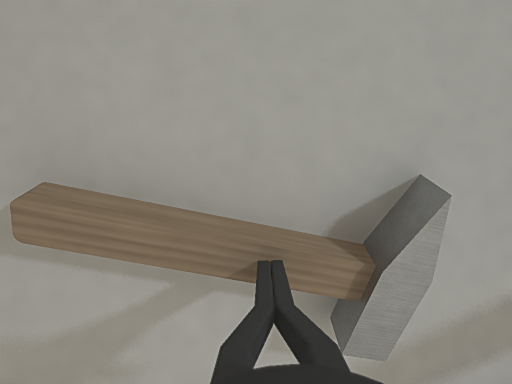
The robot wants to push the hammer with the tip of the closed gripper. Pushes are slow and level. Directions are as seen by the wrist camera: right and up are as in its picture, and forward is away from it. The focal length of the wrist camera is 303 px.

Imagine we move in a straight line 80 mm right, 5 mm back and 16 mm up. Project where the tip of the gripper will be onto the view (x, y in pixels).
(436, 240)

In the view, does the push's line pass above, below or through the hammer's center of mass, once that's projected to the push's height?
Above it

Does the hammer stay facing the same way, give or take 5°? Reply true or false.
false
